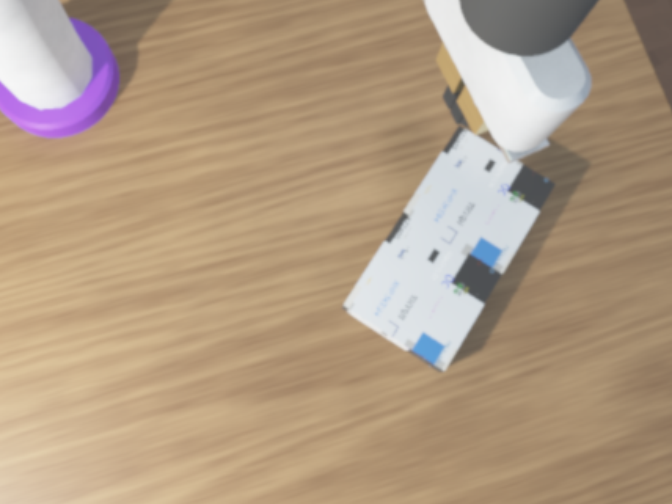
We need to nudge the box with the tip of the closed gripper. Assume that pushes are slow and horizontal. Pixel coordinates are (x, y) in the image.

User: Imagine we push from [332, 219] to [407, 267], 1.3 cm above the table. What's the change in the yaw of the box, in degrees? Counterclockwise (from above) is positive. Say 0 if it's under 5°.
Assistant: 19
